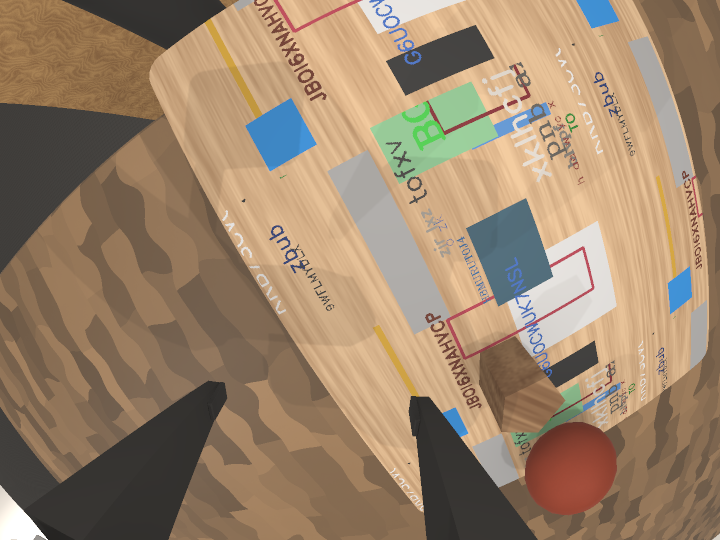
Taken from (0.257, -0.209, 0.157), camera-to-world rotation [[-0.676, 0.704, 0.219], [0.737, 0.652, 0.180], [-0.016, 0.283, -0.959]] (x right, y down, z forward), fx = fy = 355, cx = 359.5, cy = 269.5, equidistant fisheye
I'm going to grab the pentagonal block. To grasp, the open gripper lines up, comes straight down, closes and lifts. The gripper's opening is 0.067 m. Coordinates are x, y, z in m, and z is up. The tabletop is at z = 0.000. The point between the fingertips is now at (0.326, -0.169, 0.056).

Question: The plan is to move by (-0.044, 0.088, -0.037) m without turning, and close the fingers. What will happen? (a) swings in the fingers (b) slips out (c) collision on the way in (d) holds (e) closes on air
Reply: d

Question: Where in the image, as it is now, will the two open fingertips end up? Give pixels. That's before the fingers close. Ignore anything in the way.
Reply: (454, 394) and (569, 388)

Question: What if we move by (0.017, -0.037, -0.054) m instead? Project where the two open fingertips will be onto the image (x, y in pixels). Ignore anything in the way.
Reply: (190, 302) and (316, 311)

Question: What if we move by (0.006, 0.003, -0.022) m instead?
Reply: (242, 373) and (399, 384)

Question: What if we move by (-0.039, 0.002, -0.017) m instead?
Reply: (301, 305) and (481, 313)

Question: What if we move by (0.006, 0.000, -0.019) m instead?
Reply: (234, 372) and (394, 383)
